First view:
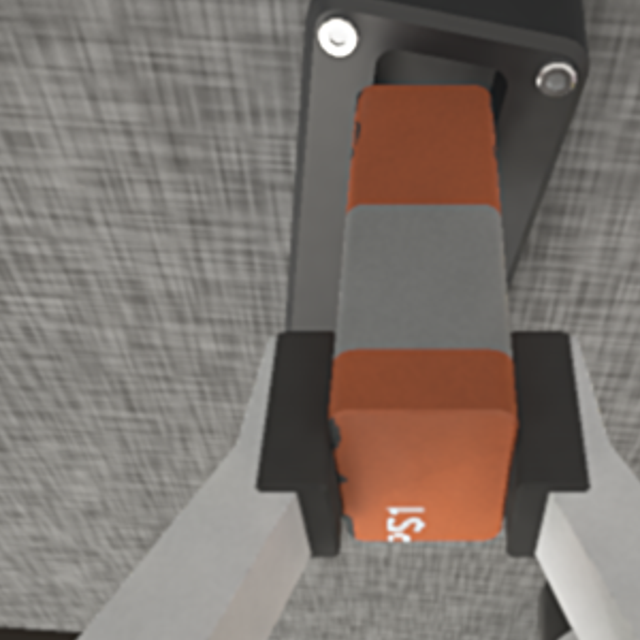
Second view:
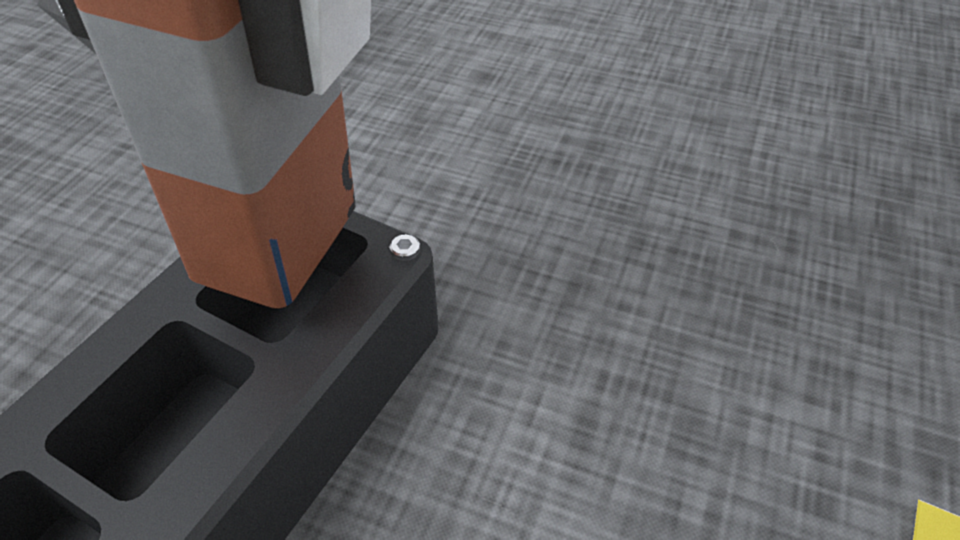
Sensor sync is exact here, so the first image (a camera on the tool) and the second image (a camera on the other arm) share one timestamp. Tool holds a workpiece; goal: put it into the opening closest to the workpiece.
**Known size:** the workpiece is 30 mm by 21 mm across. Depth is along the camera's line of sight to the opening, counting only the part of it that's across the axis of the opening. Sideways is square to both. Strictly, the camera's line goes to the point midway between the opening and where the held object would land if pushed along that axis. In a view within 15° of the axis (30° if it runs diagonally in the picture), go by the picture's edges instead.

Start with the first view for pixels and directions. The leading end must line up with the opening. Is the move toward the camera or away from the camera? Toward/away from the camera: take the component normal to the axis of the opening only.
away
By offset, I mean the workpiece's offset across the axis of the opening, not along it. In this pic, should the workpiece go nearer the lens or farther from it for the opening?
Farther
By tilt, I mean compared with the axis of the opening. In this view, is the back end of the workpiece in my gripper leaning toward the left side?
No
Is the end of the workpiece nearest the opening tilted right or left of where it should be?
left
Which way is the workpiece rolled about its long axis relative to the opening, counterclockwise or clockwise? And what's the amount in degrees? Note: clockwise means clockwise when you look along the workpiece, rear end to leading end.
counterclockwise, 10°
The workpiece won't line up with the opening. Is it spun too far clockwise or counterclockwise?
It's spun 10° too far counterclockwise.
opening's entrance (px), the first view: [428, 139]
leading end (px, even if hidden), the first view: [424, 165]
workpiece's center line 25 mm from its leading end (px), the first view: [423, 271]
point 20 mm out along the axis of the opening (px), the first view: [421, 216]
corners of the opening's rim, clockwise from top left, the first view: [378, 45], [512, 72], [470, 217], [356, 197]
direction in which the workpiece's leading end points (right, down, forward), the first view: [0.00, -0.80, 0.60]
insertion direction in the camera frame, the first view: [0.05, -0.80, 0.59]
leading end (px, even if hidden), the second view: [276, 238]
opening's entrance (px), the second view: [284, 270]
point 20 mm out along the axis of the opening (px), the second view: [260, 196]
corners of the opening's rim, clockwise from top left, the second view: [188, 302], [291, 204], [374, 240], [276, 348]
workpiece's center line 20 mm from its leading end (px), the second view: [256, 158]
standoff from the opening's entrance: 8.2 mm
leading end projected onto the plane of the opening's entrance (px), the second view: [285, 266]
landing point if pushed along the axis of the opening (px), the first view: [426, 135]
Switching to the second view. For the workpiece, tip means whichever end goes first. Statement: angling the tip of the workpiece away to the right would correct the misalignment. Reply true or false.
true
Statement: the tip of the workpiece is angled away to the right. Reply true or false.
false
